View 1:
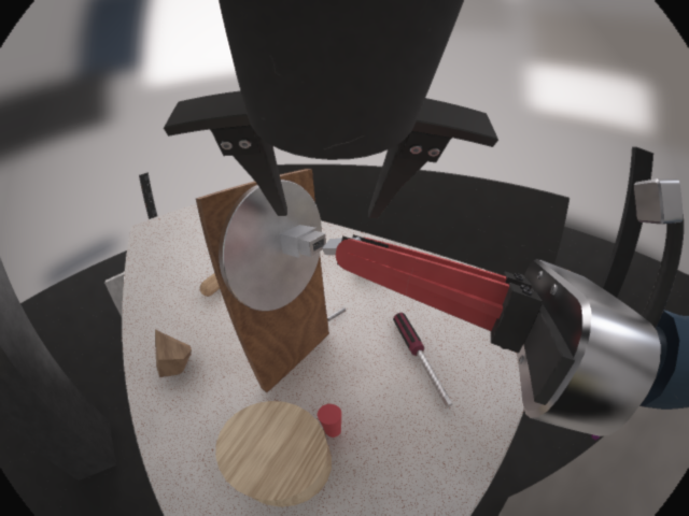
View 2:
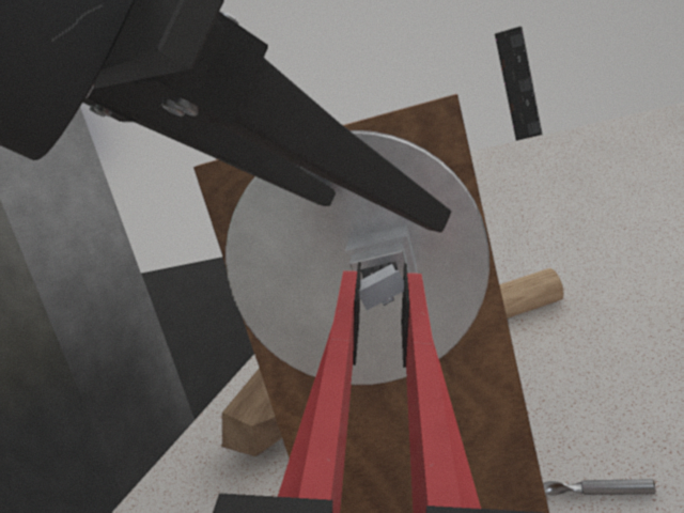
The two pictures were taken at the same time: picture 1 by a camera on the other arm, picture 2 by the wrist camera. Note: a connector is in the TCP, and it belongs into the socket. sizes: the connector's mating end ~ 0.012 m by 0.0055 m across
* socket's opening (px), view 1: x=318, y=244
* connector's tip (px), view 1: x=327, y=246
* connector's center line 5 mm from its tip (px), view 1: x=333, y=246
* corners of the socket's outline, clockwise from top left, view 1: x=312, y=244, x=323, y=238, x=324, y=245, x=313, y=251
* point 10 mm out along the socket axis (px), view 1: x=330, y=247
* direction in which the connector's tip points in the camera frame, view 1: [-0.87, -0.02, 0.49]
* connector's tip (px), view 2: x=379, y=280
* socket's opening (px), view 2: x=380, y=273
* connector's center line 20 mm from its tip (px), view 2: x=382, y=289
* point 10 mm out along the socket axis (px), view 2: x=379, y=282
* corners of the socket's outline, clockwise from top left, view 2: x=360, y=269, x=395, y=261, x=400, y=277, x=364, y=285
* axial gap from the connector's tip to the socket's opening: 7.4 mm
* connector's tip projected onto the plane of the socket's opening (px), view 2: x=380, y=273
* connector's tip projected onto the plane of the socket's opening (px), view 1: x=318, y=244

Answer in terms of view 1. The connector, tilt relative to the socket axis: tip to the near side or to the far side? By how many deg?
near side, 2 degrees

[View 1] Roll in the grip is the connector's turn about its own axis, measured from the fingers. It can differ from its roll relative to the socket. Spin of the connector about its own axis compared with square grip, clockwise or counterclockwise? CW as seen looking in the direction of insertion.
counterclockwise

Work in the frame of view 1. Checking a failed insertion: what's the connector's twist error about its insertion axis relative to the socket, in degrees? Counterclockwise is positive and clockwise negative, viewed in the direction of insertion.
13°

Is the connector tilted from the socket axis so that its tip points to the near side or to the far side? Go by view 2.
far side

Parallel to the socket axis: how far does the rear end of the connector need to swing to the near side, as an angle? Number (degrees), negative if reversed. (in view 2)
-11
